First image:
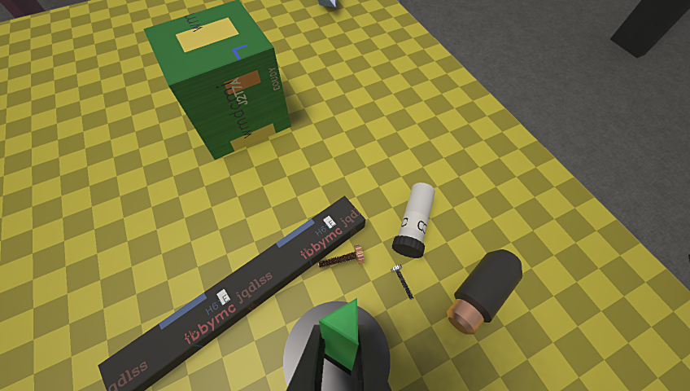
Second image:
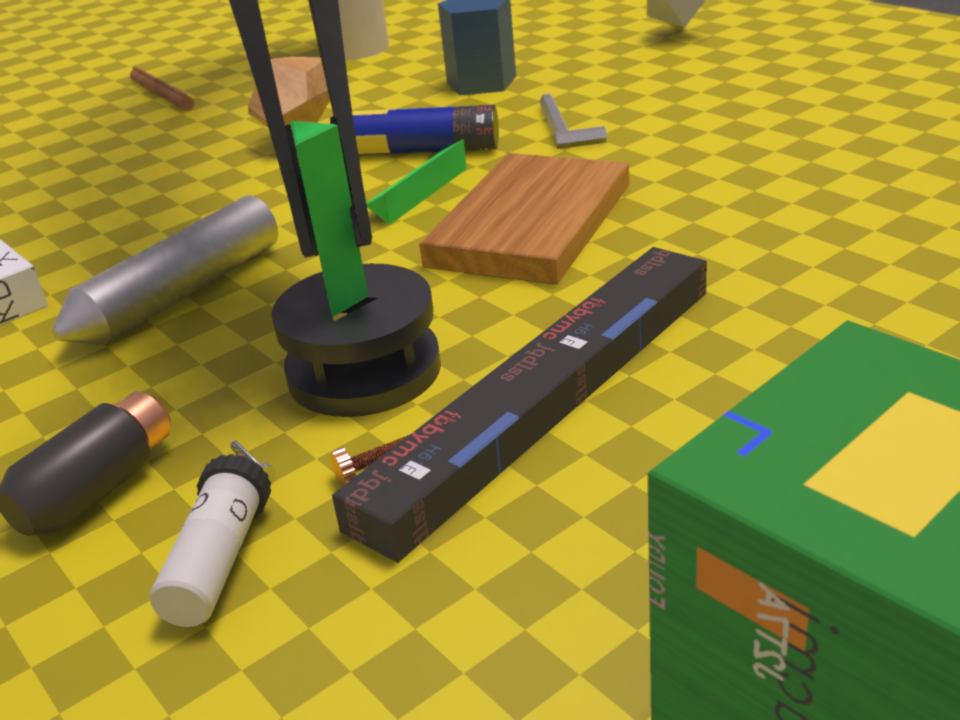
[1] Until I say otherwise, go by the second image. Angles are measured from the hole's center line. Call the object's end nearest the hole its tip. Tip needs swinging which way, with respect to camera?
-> Toward the camera.
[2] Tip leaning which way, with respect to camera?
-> Away from the camera.
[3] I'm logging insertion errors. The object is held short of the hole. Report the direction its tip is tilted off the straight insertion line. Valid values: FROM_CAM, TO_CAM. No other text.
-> FROM_CAM
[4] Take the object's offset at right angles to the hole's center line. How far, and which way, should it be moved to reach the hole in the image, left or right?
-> 1 mm right
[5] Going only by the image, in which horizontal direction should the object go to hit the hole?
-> Rightward
